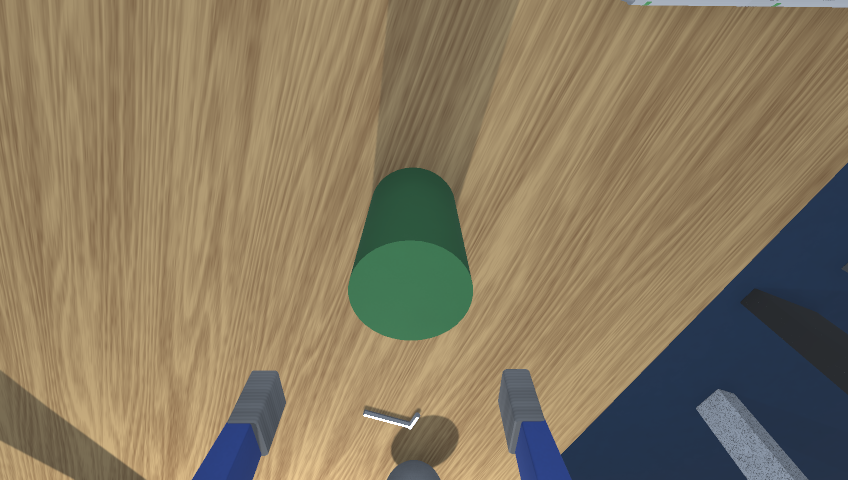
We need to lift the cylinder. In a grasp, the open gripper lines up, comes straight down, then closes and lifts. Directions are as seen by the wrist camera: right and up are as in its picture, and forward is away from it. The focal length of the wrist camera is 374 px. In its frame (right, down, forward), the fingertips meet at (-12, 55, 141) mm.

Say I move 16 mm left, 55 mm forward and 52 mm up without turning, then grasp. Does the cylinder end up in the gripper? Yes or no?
No

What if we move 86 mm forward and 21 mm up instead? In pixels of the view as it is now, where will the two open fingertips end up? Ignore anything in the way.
(336, 296) and (471, 296)

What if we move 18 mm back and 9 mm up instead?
(261, 382) and (511, 381)

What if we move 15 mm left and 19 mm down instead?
(242, 436) and (460, 435)

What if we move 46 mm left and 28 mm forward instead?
(203, 362) and (385, 361)

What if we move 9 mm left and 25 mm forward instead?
(282, 365) and (467, 364)

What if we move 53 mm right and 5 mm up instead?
(423, 374) and (639, 373)

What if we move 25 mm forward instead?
(304, 364) and (488, 364)

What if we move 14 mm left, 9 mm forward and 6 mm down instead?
(255, 394) and (460, 392)
